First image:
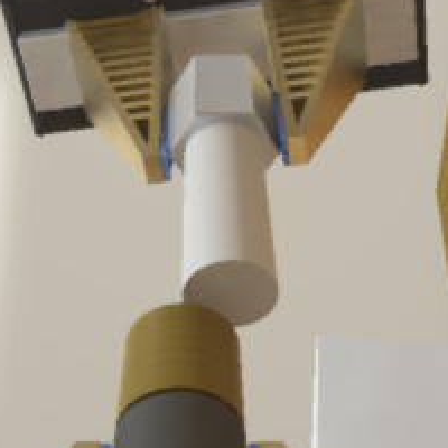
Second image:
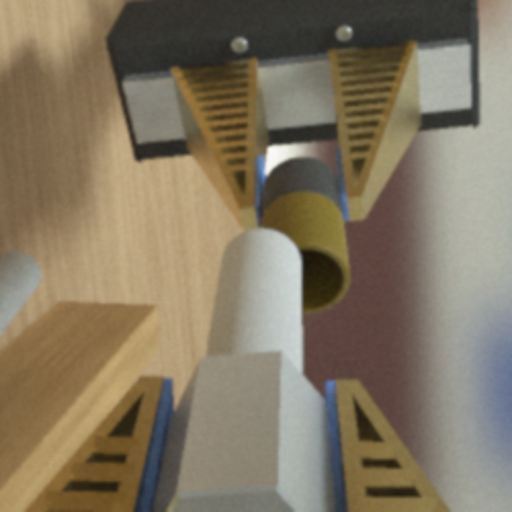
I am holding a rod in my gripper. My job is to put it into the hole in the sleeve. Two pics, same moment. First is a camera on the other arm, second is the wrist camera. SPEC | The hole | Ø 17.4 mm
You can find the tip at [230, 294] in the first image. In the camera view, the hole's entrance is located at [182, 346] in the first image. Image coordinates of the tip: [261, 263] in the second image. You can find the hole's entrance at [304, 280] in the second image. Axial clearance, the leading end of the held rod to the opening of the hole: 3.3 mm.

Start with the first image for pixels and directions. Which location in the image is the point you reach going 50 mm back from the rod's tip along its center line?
[222, 124]
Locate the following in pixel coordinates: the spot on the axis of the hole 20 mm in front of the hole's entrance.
[184, 272]
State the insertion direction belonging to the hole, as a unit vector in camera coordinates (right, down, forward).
[0.00, 0.39, -0.92]
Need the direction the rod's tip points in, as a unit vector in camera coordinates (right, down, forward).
[0.00, 0.51, -0.86]
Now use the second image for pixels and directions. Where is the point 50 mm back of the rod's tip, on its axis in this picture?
[245, 467]
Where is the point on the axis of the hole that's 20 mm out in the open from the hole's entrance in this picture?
[306, 354]
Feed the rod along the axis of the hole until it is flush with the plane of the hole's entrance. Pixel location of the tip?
[261, 253]
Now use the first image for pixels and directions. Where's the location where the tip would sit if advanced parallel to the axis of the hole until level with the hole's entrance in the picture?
[231, 308]
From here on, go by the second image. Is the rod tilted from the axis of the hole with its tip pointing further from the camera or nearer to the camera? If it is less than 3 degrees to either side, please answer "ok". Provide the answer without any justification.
further
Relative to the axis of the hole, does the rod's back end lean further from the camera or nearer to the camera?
nearer
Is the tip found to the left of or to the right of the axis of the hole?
left
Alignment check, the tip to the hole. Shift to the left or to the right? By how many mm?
right, 9.4 mm
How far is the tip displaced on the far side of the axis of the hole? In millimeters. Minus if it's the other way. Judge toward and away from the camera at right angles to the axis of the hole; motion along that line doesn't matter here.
-7.4
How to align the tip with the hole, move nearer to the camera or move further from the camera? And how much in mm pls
further, 7.4 mm
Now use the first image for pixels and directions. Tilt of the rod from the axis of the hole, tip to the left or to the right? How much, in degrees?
0 degrees
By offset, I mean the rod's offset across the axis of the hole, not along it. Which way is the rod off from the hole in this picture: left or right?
right
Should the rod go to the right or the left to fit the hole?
It should go to the left.
